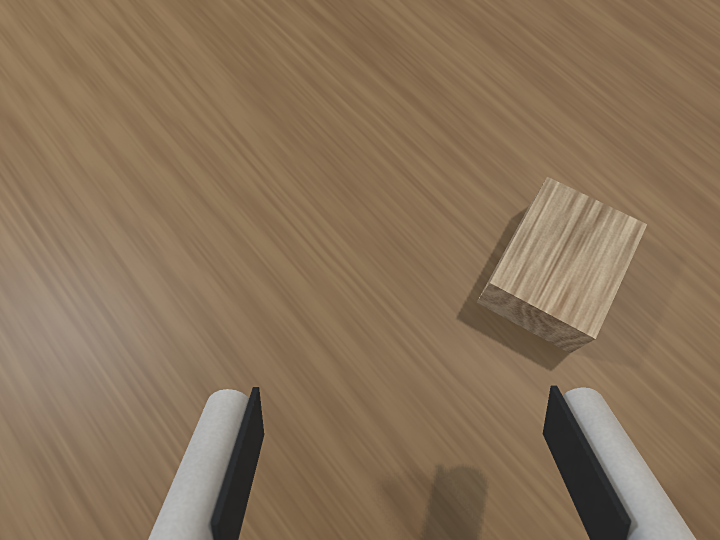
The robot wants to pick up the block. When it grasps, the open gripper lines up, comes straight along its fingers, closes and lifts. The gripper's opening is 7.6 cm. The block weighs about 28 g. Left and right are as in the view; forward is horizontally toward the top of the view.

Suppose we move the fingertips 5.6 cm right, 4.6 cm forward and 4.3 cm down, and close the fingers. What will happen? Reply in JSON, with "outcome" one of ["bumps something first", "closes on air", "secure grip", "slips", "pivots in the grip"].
{"outcome": "secure grip"}

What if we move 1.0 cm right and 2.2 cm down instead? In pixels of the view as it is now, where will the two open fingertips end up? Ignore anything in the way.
(307, 417) and (555, 416)

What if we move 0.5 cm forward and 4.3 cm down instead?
(286, 407) and (504, 406)

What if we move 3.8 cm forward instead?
(270, 277) and (529, 276)

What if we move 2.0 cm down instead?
(274, 417) and (524, 416)
